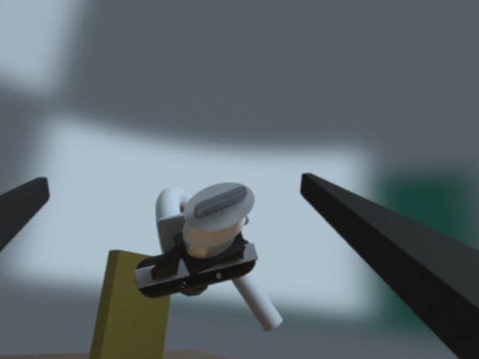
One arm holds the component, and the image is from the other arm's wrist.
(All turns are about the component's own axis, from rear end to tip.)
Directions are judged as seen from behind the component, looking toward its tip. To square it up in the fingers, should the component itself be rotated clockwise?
no
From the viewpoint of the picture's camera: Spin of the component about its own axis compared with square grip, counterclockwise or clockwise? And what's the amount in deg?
10.9° counterclockwise
